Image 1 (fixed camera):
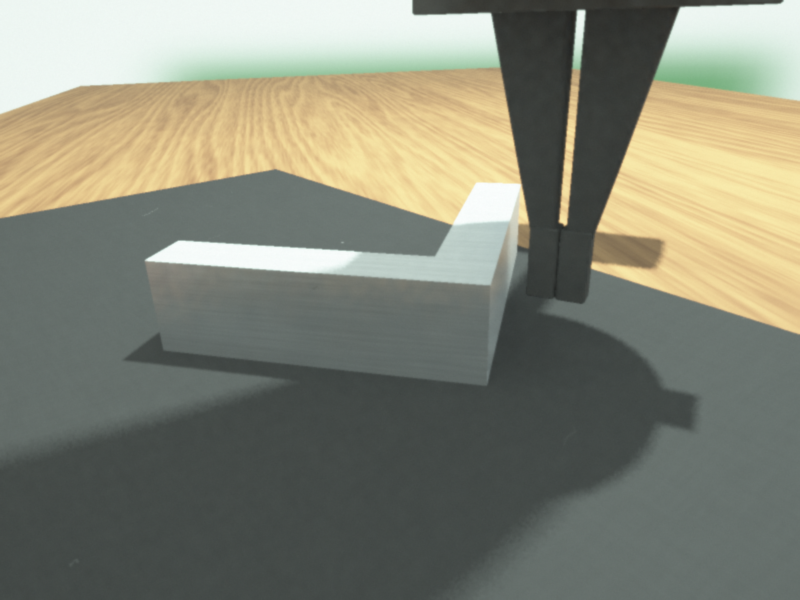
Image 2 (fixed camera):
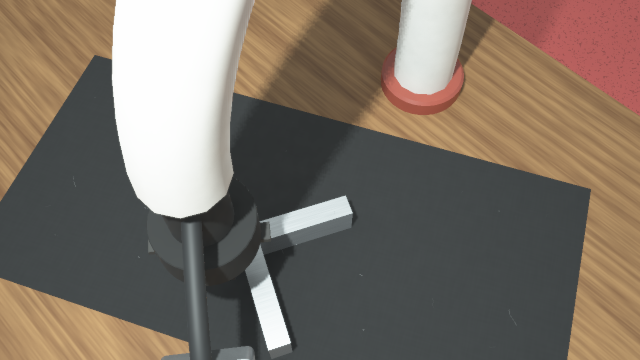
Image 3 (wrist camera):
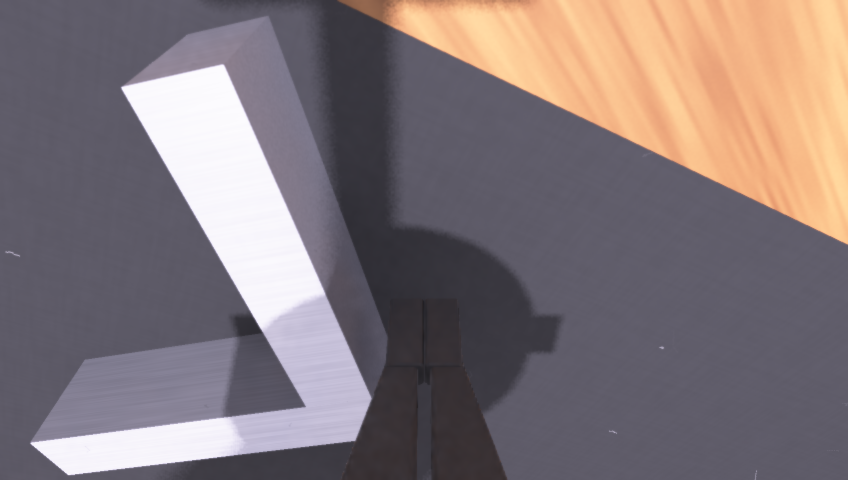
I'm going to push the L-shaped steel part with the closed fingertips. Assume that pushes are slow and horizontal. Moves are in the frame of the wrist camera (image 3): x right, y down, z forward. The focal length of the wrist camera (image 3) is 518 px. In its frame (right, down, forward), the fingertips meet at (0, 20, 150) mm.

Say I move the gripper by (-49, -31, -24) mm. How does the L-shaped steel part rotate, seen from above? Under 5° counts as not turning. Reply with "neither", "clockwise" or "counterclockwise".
counterclockwise
